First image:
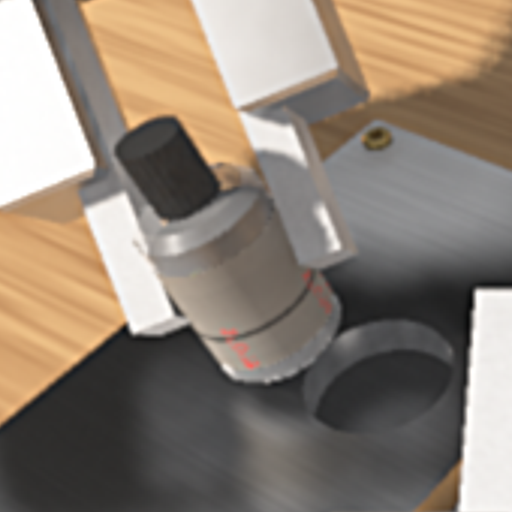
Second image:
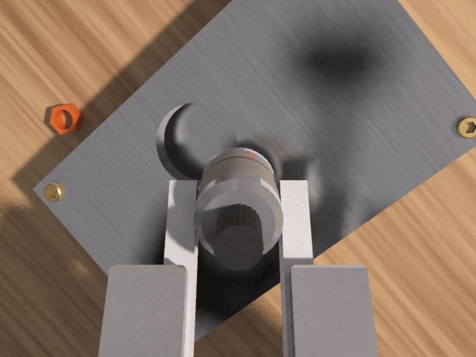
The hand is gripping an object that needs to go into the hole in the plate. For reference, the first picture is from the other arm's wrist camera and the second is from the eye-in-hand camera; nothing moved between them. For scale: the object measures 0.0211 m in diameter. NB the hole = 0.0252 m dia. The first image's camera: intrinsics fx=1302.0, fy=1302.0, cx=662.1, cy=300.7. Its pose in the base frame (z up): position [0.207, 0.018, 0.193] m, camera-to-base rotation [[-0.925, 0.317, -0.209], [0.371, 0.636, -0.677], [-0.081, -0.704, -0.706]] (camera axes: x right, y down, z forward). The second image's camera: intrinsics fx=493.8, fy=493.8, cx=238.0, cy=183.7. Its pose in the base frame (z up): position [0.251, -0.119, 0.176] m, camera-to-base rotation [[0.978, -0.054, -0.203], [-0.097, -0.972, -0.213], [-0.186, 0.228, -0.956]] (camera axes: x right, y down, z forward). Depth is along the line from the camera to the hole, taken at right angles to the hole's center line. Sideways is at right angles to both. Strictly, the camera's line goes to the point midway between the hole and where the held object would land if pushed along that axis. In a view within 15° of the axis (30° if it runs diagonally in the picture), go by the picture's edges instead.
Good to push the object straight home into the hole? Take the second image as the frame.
Not yet. Swing the object's back end 11° left and 6° up in the image, pivoting on its leading end. Shift the object 1.35 cm left and 0.96 cm up in the image. Then push it straight in.
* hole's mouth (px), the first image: (378,375)
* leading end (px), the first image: (287,342)
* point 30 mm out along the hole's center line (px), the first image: (331,242)
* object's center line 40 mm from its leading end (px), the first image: (160,157)
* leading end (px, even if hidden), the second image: (238,180)
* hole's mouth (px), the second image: (196,145)
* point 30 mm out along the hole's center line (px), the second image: (162,164)
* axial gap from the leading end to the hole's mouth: 0.34 cm
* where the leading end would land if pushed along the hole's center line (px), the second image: (240,178)
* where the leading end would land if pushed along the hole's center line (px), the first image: (293,356)
